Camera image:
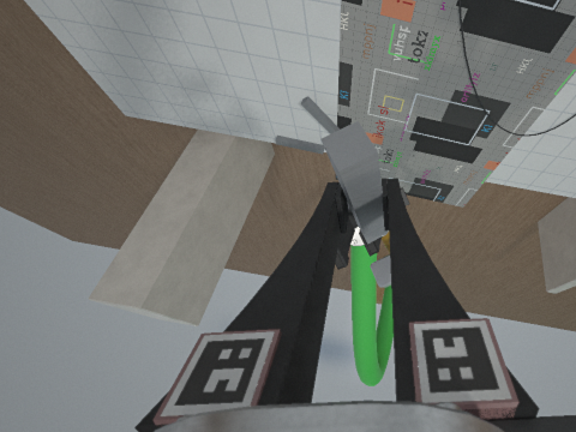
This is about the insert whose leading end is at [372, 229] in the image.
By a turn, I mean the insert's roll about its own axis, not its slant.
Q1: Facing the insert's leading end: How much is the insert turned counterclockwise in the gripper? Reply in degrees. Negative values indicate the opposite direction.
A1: -26
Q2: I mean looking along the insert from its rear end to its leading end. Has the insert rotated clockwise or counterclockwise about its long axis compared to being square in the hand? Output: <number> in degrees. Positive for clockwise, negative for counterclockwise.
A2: -26
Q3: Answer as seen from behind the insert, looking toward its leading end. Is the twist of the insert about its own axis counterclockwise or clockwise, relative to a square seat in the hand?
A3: Counterclockwise
